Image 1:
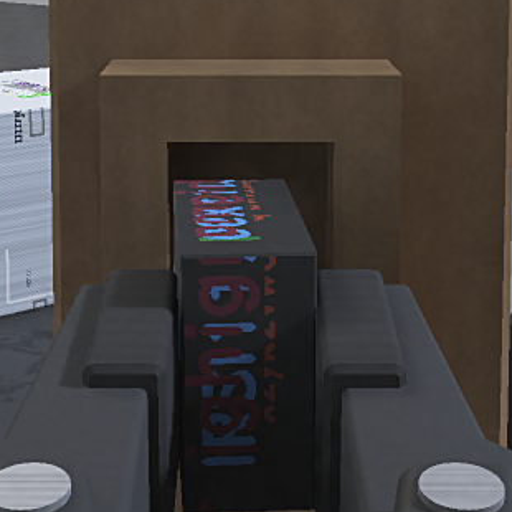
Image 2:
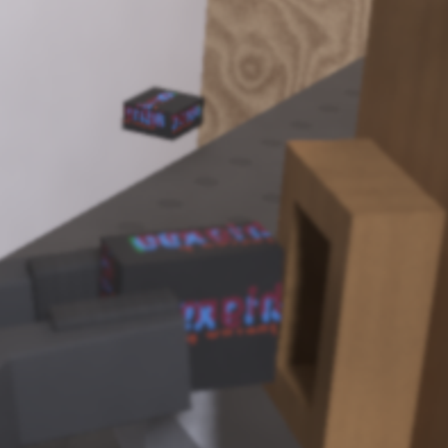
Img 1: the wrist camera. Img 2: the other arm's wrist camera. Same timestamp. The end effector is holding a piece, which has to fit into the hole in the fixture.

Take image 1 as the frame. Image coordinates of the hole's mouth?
(250,275)
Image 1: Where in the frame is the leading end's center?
(228,287)
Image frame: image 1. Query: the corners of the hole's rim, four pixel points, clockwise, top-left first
(167,141), (334,141), (332,407), (168,407)
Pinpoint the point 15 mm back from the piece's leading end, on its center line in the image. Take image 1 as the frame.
(241,347)
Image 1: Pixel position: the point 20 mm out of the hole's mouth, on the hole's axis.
(251,347)
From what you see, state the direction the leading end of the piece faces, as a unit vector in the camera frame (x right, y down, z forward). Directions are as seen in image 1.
[-0.08, -0.14, 0.99]
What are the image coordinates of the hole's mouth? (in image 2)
(303,308)
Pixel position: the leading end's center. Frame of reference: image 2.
(266,301)
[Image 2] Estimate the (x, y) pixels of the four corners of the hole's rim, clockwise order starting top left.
(295,199), (331,243), (311,416), (277,366)
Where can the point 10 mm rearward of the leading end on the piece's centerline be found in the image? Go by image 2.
(198,309)
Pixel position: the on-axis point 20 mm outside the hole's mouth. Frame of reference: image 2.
(162,315)
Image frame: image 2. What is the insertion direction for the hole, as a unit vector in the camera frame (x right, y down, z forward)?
[0.97, -0.07, 0.23]
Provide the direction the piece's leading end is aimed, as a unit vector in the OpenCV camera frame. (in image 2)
[0.95, -0.14, 0.28]
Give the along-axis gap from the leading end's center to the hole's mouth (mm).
4.7 mm
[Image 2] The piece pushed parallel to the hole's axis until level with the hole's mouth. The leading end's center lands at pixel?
(298,300)
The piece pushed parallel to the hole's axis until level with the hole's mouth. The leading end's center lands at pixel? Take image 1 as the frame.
(229,272)
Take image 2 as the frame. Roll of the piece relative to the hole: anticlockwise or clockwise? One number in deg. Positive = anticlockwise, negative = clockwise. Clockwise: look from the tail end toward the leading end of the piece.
0
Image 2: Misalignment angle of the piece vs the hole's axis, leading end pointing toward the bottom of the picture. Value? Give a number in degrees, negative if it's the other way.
-4
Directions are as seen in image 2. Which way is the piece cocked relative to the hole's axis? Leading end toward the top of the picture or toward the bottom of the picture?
Up
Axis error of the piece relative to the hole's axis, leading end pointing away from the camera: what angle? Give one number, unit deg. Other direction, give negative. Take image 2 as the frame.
3
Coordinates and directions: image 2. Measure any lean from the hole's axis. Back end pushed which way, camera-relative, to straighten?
Away from the camera.
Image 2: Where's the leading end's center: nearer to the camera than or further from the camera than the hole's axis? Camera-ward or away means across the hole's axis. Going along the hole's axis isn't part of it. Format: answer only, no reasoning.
Further
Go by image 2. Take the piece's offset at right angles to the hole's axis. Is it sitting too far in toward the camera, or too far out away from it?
Too far out away from it
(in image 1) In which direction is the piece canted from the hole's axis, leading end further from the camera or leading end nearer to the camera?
Nearer
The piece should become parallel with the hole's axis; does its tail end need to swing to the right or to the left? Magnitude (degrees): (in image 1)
Left, 5 deg
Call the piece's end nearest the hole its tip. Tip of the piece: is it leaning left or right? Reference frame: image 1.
Left.
